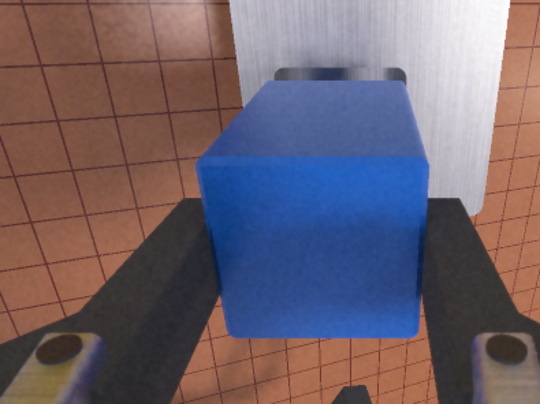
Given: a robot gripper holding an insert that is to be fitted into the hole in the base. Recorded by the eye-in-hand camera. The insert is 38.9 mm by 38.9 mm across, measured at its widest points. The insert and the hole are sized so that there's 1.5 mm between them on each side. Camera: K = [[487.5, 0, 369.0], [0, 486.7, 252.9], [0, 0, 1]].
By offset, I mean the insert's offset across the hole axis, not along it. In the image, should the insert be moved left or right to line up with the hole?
Right
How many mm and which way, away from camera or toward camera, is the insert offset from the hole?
2 mm toward the camera.
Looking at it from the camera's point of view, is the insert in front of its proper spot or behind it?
front
